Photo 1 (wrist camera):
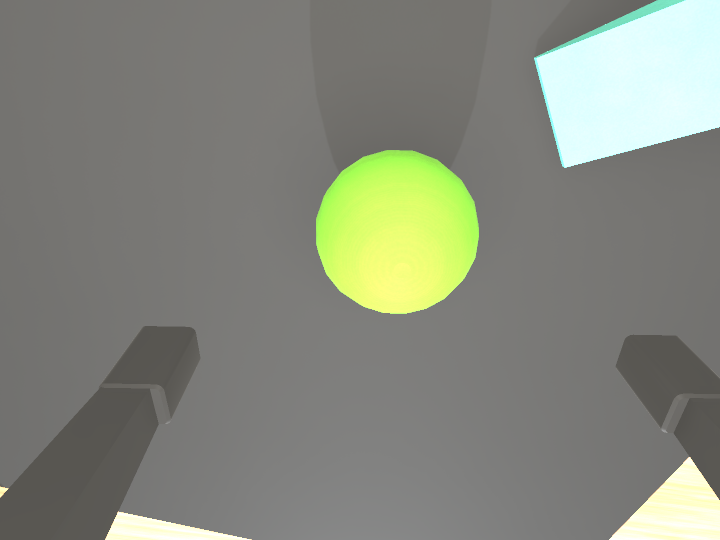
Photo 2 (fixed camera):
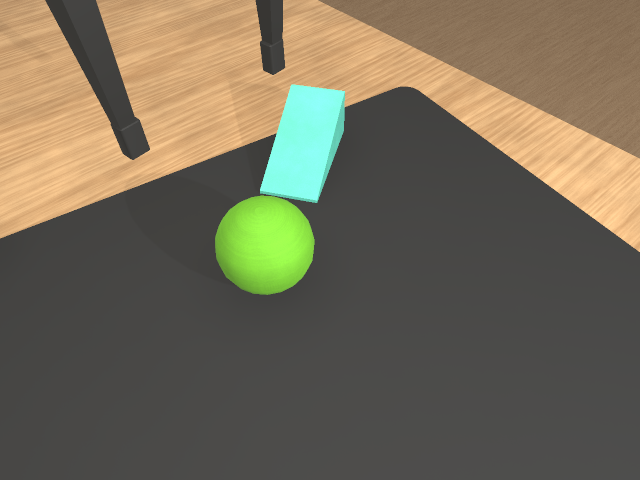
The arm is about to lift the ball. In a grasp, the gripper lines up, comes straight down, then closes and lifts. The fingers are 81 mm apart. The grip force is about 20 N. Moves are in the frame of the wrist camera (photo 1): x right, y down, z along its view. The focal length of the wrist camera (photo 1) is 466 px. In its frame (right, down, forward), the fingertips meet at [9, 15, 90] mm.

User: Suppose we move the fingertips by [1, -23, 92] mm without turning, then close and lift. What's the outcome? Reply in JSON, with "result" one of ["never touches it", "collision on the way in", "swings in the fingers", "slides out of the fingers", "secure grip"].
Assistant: {"result": "secure grip"}

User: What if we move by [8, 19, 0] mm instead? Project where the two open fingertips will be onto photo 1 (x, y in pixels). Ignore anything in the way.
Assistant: [238, 440] and [658, 447]

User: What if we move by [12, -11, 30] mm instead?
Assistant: [287, 282] and [602, 288]

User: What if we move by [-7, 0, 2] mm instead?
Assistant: [165, 342] and [575, 349]
